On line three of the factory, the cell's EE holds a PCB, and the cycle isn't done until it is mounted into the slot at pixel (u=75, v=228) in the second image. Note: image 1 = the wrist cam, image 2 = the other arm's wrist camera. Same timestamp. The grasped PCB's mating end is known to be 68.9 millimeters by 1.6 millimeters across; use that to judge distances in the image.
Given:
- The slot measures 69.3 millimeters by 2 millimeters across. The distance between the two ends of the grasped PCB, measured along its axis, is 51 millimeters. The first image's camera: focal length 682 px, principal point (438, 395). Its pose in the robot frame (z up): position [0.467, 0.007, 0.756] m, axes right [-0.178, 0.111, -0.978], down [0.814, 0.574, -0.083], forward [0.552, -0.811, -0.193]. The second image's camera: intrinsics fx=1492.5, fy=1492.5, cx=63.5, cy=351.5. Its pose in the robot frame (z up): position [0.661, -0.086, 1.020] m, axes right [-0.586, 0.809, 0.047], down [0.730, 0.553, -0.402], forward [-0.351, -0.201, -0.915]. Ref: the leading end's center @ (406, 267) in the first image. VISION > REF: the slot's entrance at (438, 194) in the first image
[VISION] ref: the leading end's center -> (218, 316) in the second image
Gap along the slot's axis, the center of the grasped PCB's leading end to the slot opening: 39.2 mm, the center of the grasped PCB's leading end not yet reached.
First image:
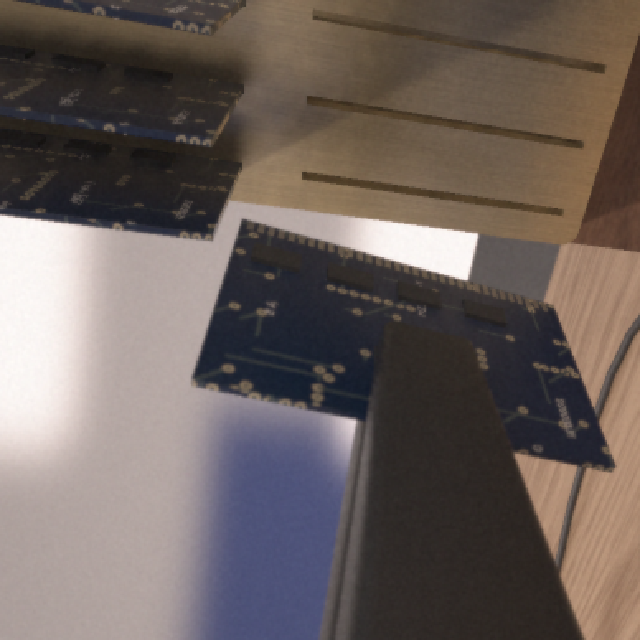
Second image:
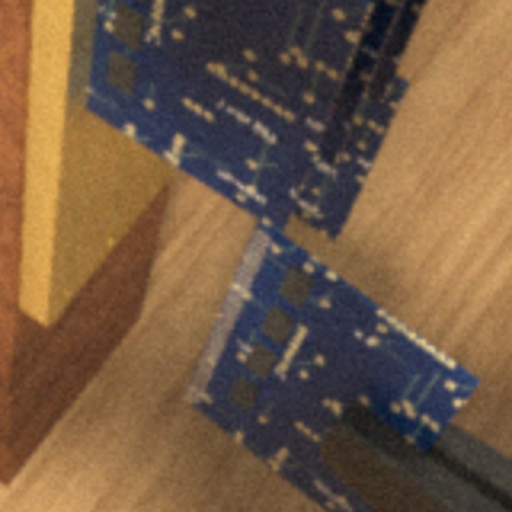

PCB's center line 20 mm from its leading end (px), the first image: (411, 319)
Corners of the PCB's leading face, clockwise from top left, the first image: (249, 219), (548, 302), (544, 308), (247, 226)
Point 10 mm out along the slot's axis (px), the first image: (442, 208)
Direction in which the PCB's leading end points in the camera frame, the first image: [-0.08, -0.64, 0.76]
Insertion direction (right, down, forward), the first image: [-0.11, -0.57, 0.81]
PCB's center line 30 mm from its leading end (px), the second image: (332, 404)
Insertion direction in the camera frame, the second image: [-0.81, -0.55, 0.20]
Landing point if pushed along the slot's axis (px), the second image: (68, 216)
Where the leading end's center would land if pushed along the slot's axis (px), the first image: (395, 203)

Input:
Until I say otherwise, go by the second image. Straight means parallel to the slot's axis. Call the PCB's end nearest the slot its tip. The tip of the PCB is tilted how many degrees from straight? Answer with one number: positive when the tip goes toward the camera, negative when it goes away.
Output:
-2.9°

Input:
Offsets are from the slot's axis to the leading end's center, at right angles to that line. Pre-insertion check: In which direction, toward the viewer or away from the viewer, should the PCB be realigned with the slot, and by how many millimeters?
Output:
Away from the viewer, 11.1 mm

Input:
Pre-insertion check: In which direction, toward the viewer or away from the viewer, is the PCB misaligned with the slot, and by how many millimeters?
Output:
Toward the viewer, 11.1 mm

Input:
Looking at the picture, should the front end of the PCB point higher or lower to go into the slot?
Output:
lower

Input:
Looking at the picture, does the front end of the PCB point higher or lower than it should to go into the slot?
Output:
higher

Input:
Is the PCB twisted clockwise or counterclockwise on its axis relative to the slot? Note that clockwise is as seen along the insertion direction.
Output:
Clockwise
